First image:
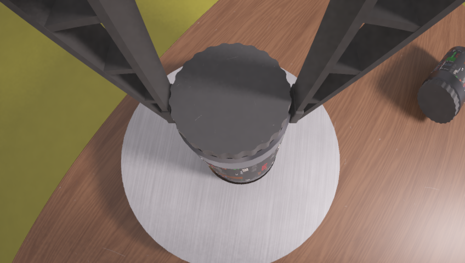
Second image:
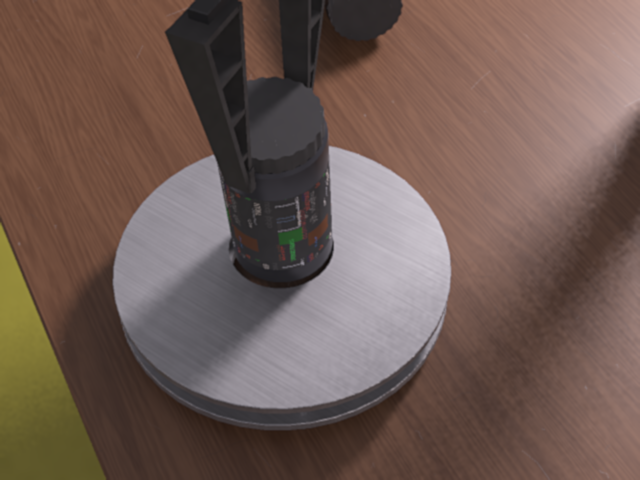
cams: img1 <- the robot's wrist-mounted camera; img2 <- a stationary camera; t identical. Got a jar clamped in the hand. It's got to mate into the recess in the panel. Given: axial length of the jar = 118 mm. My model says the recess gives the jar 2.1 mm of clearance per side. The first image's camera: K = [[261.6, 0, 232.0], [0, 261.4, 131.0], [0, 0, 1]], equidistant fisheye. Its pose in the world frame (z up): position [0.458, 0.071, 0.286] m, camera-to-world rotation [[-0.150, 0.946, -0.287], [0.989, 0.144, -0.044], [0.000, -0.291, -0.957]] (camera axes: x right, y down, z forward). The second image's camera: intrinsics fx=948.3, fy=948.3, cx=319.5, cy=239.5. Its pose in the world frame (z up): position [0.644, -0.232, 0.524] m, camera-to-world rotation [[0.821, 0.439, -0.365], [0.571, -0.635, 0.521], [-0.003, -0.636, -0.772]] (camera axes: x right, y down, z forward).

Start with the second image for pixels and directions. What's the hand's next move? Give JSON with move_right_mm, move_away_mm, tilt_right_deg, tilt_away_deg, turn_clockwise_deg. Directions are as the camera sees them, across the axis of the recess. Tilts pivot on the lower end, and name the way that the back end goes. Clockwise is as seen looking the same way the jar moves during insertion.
{"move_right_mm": -1.2, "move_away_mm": -0.2, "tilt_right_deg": 2, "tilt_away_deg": 4, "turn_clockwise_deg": 0}
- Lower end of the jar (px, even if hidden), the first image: (241, 148)
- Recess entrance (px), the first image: (240, 147)
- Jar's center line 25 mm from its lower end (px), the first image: (239, 141)
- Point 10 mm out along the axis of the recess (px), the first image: (240, 145)
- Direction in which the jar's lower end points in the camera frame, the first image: [0.08, 0.28, 0.96]
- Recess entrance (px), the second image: (281, 246)
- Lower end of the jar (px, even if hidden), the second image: (283, 242)
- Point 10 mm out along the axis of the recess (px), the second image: (280, 236)
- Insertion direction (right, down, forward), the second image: [0.00, 0.64, 0.77]
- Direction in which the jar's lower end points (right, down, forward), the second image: [0.03, 0.57, 0.82]
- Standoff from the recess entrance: 3.8 mm
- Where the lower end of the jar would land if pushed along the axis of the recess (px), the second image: (283, 245)
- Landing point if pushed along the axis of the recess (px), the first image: (241, 148)
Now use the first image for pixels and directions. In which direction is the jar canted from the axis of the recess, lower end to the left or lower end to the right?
Right
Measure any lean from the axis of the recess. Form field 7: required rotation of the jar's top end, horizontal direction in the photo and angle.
Right, 5°
